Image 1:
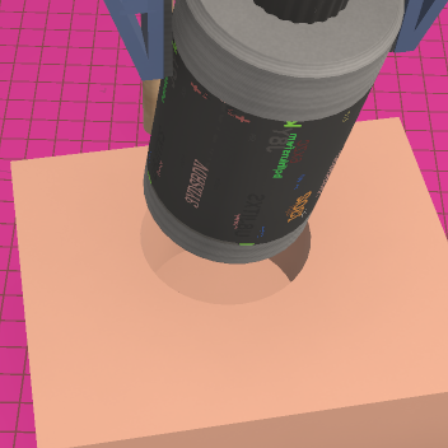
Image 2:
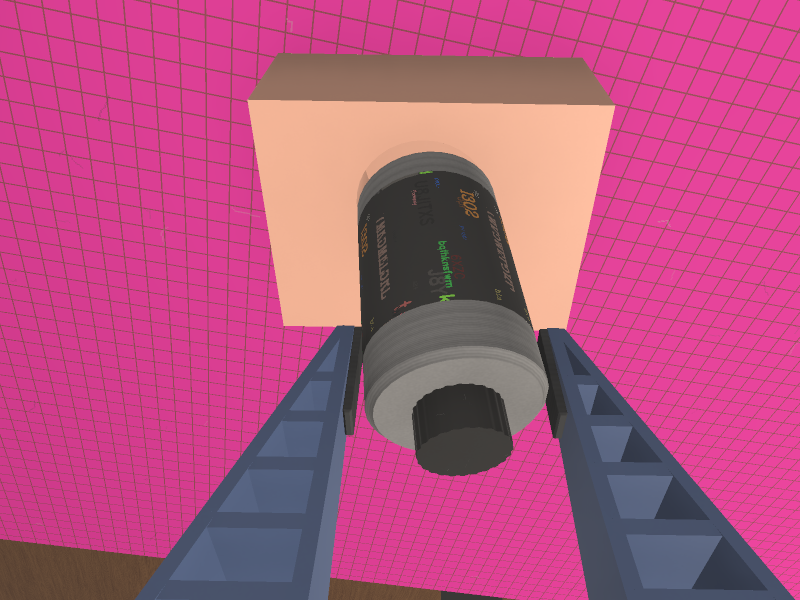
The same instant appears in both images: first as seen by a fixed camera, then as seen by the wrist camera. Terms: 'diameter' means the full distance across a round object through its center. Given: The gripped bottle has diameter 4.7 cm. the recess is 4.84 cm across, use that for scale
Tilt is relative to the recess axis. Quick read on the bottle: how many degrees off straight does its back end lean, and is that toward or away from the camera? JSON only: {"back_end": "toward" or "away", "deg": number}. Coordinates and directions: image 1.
{"back_end": "toward", "deg": 8}
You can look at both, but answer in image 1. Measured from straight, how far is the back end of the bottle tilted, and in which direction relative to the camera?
8°, toward the camera
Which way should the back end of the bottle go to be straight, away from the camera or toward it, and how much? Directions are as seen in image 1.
Away from the camera, 8 degrees.
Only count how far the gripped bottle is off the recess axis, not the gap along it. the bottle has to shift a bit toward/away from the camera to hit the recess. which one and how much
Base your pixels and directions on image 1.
toward, 5 mm
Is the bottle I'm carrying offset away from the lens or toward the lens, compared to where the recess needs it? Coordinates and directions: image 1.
It's offset away from the lens.
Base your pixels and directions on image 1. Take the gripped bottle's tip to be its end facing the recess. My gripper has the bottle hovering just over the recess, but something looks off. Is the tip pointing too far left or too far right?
Too far left.
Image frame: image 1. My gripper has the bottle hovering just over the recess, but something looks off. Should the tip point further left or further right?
Further right.
